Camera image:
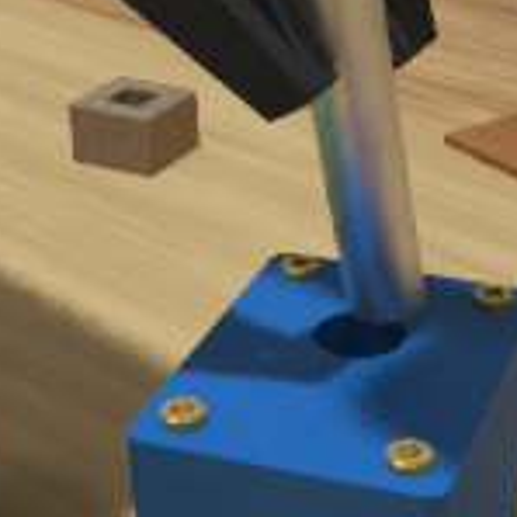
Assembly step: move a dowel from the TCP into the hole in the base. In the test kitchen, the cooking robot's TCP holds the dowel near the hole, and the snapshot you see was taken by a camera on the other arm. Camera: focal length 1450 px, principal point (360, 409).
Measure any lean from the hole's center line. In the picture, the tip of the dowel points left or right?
right
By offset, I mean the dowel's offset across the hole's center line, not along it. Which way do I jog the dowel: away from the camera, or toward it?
toward
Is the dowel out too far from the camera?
Yes
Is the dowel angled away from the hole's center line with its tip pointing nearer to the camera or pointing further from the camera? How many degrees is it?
further, 10.3°
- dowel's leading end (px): (388, 306)
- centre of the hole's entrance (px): (359, 334)
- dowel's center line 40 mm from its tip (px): (340, 24)
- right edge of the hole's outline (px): (406, 335)
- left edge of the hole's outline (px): (312, 333)
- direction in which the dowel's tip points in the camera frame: [0.14, 0.73, 0.67]
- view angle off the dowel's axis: 51.8°
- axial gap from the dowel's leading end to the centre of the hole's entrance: 0.002 m
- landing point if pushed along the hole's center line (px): (387, 320)
